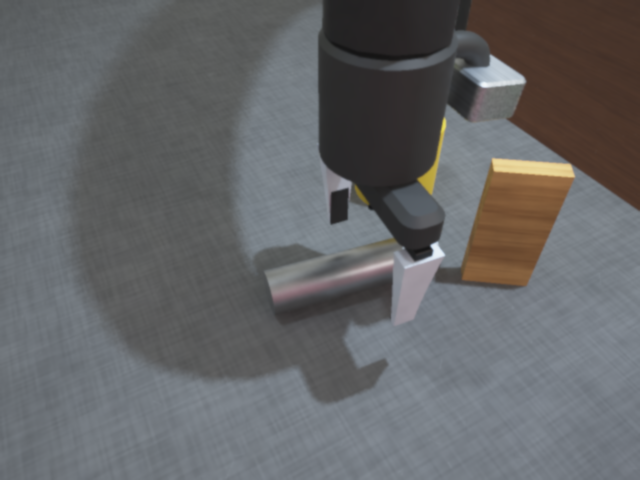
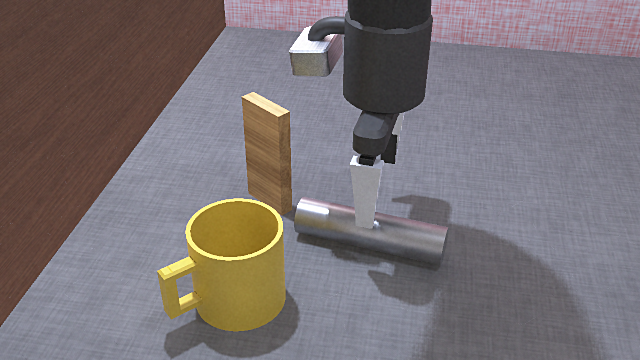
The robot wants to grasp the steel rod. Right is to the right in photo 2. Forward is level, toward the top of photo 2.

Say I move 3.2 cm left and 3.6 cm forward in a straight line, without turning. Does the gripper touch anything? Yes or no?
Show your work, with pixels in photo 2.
Path of the gripper's tip: (377, 191) to (341, 169)
Height above the table: 4.6 cm to 4.6 cm
Nothing is in the way.
Answer: No
